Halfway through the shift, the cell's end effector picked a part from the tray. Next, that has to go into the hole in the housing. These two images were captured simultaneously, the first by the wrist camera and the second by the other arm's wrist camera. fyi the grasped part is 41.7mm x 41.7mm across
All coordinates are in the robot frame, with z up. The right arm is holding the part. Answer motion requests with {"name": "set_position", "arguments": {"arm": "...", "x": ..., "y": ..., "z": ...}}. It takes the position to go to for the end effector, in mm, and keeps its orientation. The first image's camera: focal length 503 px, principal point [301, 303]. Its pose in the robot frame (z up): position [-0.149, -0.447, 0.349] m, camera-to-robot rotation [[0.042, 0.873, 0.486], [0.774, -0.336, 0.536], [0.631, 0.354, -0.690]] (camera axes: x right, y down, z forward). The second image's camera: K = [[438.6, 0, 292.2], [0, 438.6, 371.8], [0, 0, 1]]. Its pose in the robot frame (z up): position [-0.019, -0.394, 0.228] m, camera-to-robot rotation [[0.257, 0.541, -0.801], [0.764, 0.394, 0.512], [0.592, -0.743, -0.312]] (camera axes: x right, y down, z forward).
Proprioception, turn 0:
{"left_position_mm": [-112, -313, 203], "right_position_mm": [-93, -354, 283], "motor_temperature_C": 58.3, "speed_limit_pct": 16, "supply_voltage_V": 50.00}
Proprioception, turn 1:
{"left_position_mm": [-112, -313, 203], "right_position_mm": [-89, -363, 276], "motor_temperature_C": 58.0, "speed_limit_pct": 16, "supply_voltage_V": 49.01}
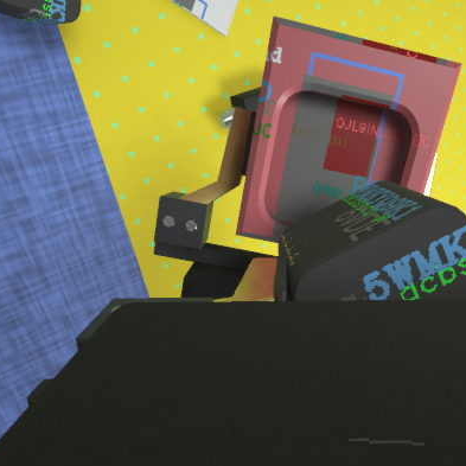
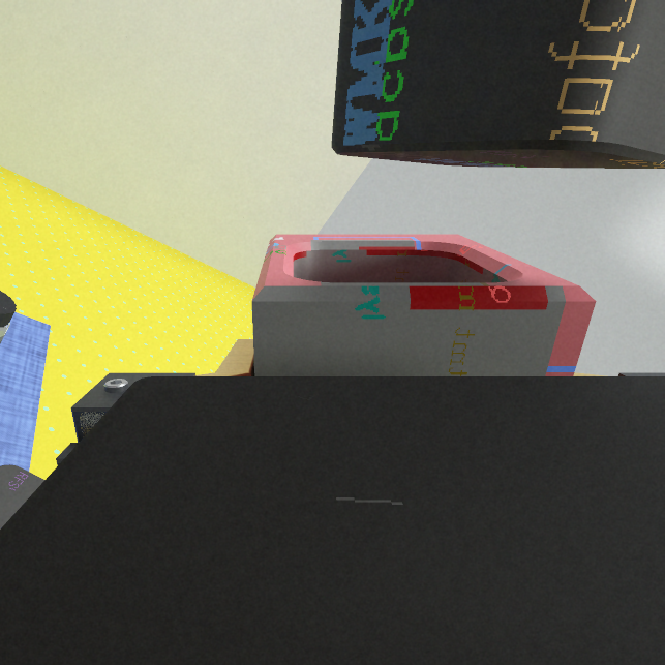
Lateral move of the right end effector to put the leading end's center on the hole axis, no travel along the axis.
{"name": "set_position", "arguments": {"arm": "right", "x": -115, "y": -364, "z": 271}}
